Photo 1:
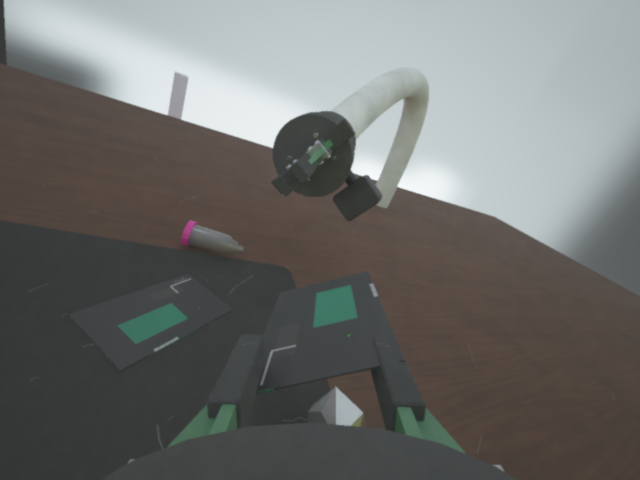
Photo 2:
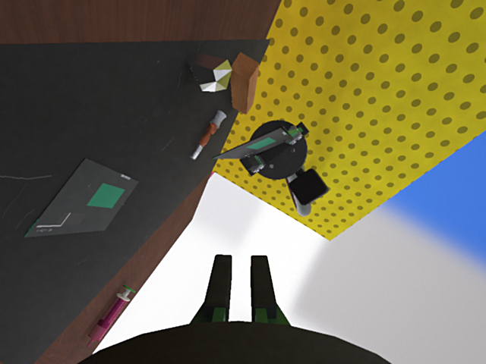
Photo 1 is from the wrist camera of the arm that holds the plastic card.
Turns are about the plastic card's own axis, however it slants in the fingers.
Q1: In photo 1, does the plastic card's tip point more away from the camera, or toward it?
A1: Away
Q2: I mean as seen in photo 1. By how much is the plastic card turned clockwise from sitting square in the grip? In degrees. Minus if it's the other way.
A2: -16
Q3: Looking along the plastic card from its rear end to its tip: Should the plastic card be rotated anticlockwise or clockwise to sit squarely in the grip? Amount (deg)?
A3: Clockwise, 16°
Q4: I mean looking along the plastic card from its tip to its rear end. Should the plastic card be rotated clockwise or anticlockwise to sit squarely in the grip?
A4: Anticlockwise
